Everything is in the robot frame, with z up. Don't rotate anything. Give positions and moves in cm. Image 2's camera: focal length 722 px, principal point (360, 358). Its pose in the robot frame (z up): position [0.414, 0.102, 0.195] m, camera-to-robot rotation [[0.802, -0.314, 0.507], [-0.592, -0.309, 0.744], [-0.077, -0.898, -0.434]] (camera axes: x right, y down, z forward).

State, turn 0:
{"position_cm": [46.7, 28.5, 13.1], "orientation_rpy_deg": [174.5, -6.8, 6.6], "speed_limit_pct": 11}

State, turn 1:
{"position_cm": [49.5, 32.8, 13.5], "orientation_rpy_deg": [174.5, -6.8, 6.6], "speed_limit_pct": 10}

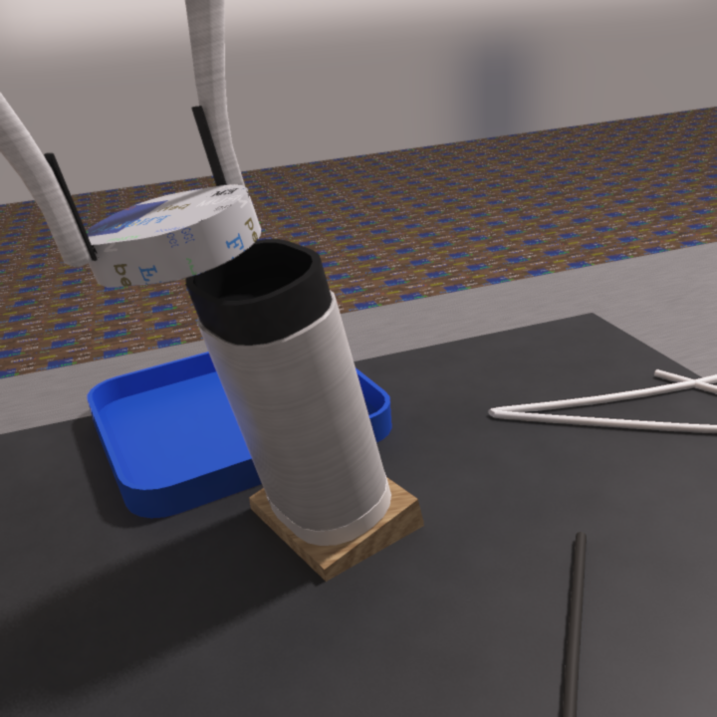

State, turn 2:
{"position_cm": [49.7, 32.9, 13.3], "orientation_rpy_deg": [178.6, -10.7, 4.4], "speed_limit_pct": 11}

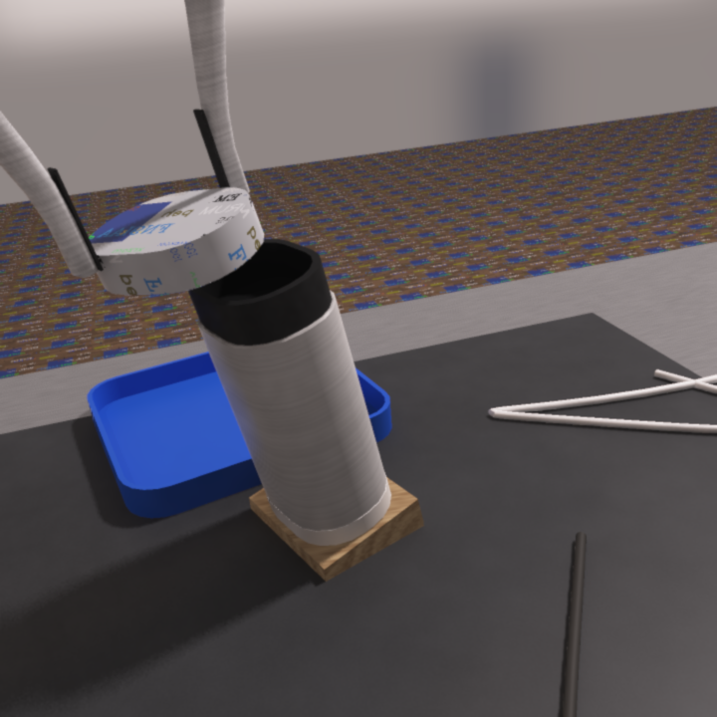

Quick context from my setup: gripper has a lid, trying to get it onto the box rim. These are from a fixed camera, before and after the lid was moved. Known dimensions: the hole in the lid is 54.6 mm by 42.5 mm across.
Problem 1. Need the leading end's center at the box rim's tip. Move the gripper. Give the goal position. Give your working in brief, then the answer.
Now at [49.7, 32.9, 13.3]
Move by [2.0, -0.9, -0.7]
x: 49.7 + 2.0 = 51.7
y: 32.9 - 0.9 = 32.0
z: 13.3 - 0.7 = 12.6
Final answer: [51.7, 32.0, 12.6]

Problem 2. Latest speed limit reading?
11%

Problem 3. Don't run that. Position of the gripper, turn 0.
[46.7, 28.5, 13.1]
